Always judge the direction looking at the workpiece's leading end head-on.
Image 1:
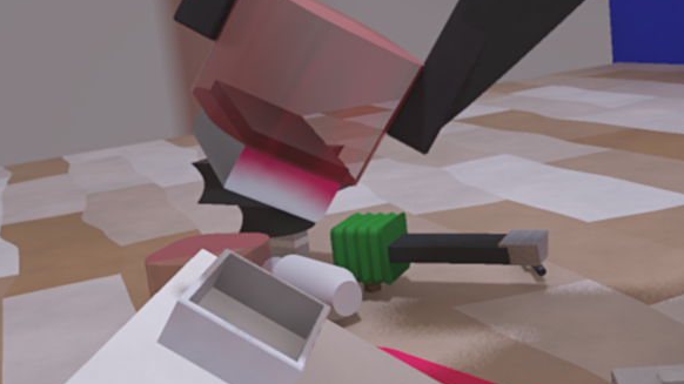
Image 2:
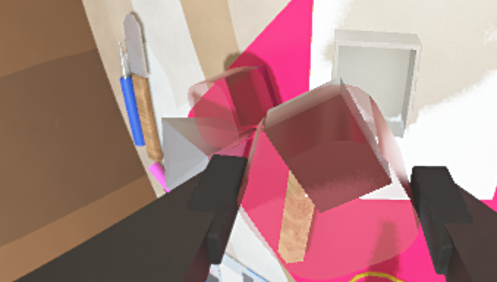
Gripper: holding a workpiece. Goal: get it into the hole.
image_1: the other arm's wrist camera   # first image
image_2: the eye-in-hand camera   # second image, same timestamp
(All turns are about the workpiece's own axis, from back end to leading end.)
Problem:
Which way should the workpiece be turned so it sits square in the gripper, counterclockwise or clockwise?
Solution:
counterclockwise
